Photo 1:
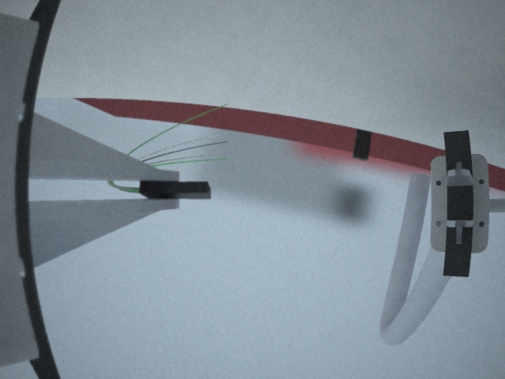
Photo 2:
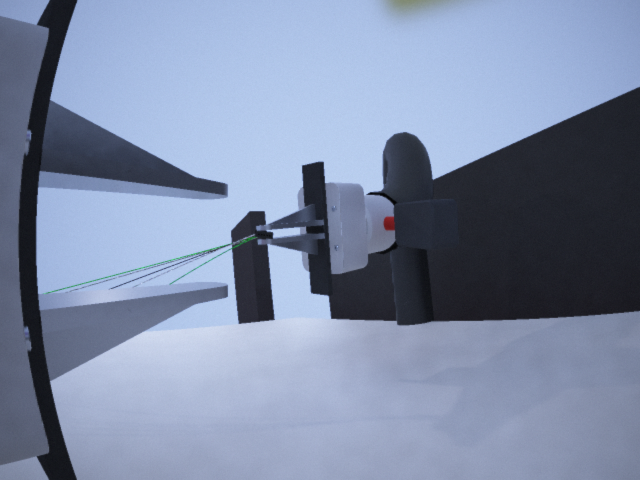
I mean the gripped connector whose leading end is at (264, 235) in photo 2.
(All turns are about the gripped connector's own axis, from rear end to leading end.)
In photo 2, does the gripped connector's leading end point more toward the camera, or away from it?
Toward

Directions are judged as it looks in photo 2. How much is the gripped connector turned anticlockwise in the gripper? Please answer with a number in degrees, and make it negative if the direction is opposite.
-12

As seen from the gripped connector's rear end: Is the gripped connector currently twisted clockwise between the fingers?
No

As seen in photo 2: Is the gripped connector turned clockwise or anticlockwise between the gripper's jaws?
Clockwise

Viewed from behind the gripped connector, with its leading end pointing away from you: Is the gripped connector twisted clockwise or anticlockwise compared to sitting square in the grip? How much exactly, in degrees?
12 degrees anticlockwise
